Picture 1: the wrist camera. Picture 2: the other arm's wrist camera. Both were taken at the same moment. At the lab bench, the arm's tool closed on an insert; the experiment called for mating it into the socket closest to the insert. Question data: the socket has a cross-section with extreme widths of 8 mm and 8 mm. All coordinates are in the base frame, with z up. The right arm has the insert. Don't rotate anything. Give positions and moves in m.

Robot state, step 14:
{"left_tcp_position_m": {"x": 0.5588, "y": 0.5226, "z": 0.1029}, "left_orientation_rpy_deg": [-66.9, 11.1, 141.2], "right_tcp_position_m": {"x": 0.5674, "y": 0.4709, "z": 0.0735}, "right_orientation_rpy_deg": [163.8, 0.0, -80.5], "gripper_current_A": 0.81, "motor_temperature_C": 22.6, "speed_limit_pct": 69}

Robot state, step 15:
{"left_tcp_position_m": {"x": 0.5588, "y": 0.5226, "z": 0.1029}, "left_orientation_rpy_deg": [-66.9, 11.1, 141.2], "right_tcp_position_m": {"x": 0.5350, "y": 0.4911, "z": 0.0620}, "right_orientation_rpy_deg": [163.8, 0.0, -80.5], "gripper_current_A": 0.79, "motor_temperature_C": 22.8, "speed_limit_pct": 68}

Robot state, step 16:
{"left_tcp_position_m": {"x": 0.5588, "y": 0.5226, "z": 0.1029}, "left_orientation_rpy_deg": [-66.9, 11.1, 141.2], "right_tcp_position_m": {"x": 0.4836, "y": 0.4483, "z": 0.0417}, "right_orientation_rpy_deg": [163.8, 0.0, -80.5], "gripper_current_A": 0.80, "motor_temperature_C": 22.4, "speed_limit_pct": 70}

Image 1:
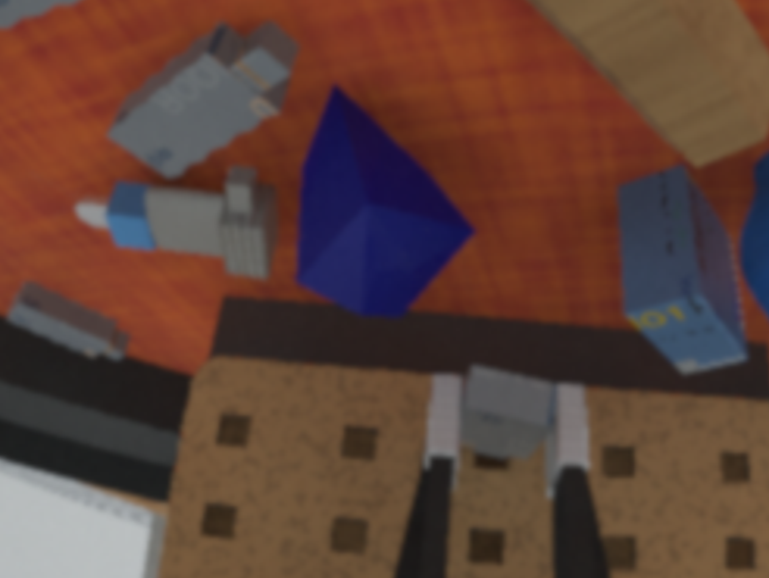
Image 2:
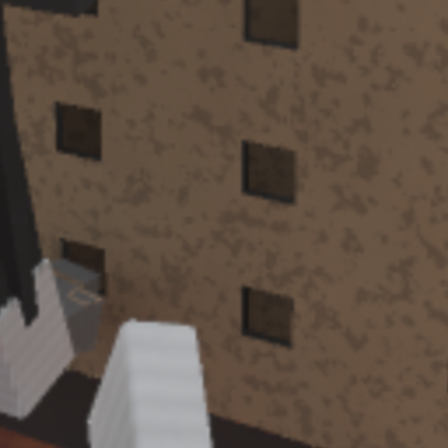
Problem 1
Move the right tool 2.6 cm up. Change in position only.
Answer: {"x": 0.0000, "y": 0.0000, "z": 0.0260}
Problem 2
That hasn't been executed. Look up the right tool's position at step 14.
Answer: {"x": 0.5674, "y": 0.4709, "z": 0.0735}
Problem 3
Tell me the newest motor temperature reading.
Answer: 22.4 C
